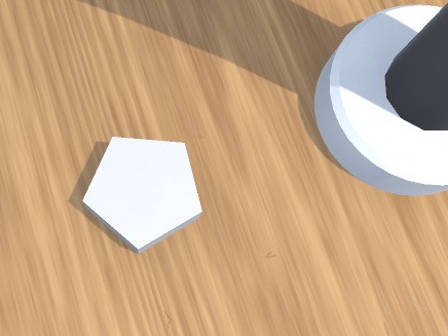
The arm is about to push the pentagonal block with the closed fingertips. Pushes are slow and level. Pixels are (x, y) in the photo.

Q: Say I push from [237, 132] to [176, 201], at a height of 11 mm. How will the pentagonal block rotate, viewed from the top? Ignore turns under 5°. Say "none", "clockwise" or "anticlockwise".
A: clockwise
